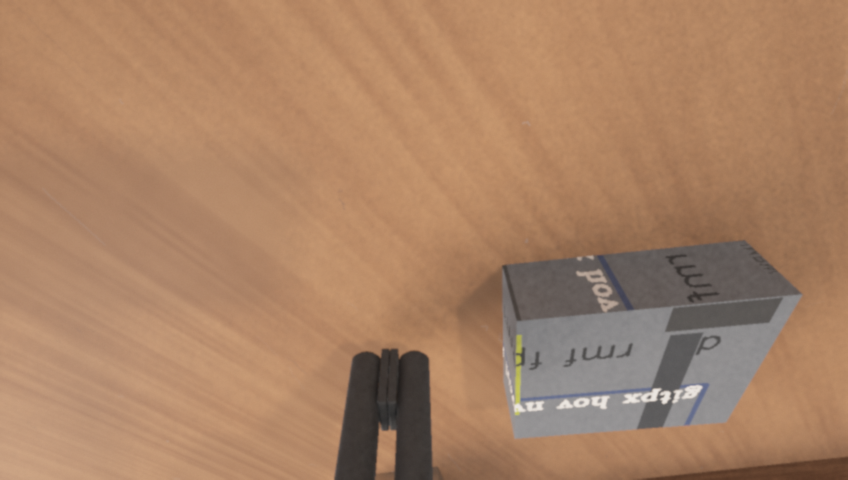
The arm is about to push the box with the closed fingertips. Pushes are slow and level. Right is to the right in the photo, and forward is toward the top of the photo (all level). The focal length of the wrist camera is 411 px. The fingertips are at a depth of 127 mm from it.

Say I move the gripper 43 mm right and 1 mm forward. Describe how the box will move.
It slides along with almost no turn.
